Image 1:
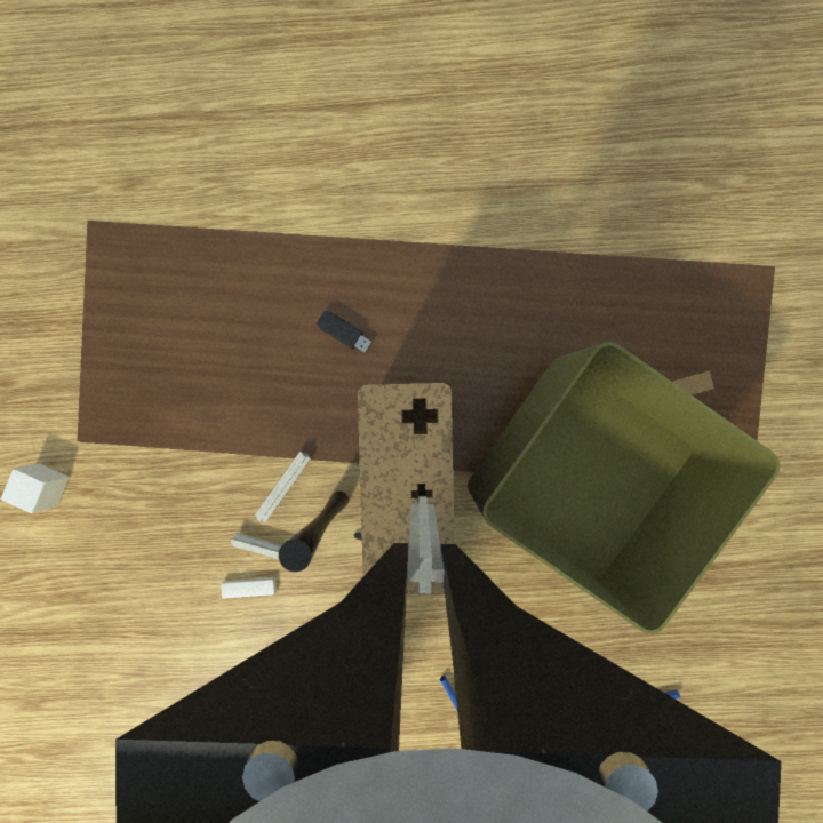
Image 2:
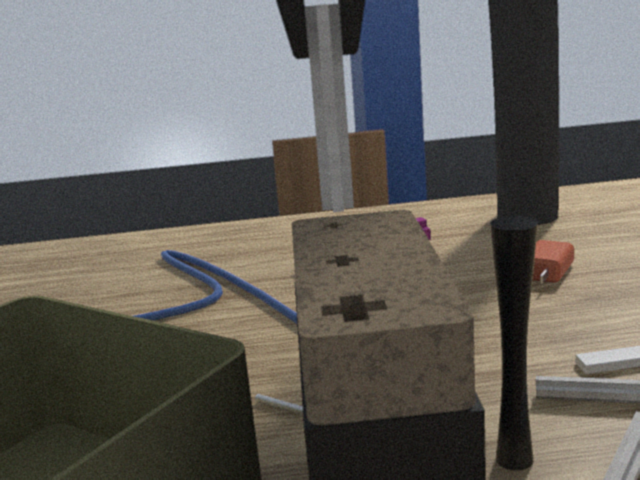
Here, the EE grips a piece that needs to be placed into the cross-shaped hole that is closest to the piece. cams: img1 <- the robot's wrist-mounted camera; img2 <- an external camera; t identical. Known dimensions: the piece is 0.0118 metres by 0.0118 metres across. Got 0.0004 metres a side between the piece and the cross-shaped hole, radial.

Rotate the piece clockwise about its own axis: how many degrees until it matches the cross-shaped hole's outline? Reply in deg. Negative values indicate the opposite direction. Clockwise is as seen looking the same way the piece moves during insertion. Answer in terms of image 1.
-2
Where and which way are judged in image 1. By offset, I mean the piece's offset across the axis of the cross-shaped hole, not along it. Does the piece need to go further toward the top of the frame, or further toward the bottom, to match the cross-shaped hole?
Further toward the top
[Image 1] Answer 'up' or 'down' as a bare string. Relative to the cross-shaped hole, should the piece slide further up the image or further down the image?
up
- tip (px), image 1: (422, 507)
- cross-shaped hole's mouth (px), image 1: (422, 494)
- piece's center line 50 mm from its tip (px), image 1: (424, 546)
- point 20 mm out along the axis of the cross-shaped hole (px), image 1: (422, 503)
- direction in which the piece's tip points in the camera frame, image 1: [0.02, -0.03, 1.00]
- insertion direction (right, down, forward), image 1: [0.02, -0.03, 1.00]
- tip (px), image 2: (337, 207)
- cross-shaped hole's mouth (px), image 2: (342, 260)
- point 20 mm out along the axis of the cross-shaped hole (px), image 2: (338, 210)
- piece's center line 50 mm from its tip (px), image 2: (327, 73)
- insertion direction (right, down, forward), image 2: [0.08, 0.94, 0.32]
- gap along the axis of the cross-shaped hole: 21 mm
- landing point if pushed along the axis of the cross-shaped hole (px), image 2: (342, 259)
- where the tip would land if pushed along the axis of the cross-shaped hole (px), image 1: (421, 496)
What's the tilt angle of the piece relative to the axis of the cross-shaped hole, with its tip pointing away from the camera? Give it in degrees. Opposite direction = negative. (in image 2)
0
